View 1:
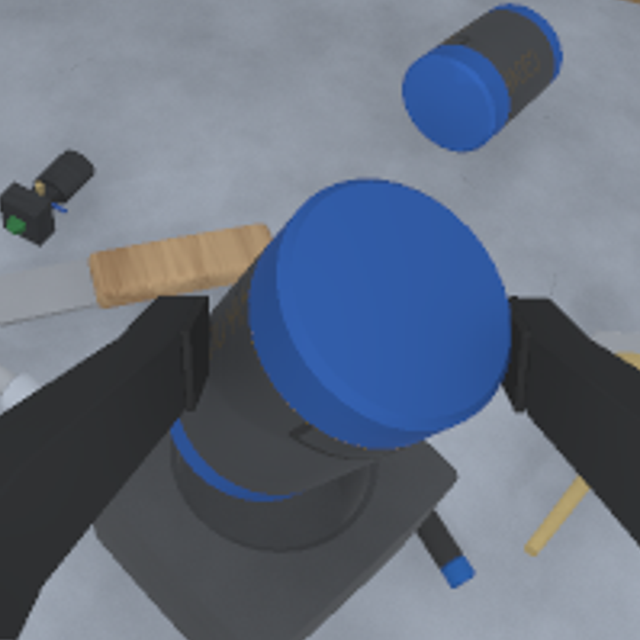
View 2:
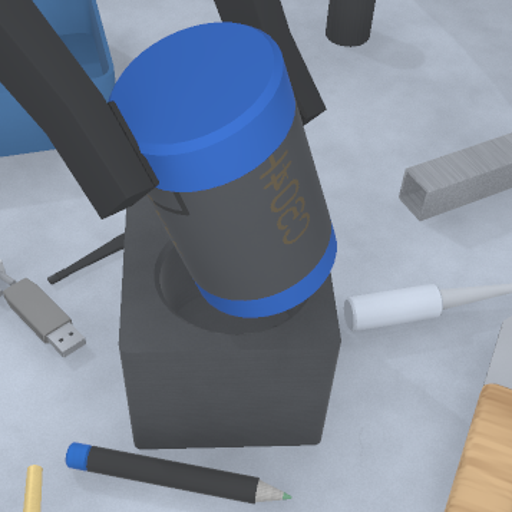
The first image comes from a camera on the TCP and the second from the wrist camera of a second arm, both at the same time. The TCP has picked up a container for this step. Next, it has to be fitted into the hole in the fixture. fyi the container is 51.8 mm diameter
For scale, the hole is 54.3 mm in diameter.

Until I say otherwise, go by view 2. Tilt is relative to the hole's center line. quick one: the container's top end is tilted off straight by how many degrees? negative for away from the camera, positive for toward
+5°
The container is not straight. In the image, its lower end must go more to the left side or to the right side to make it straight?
left
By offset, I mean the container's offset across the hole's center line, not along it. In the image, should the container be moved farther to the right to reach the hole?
No
